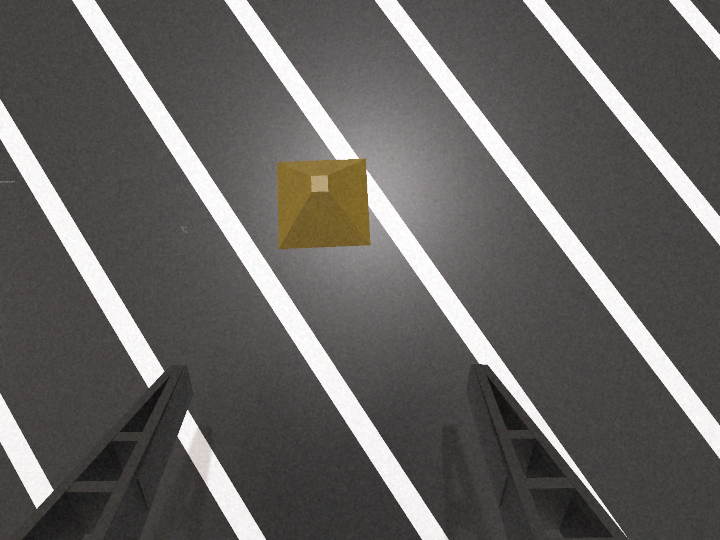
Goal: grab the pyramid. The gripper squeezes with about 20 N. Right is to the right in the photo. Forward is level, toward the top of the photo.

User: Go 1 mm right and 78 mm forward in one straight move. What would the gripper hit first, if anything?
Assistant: Nothing
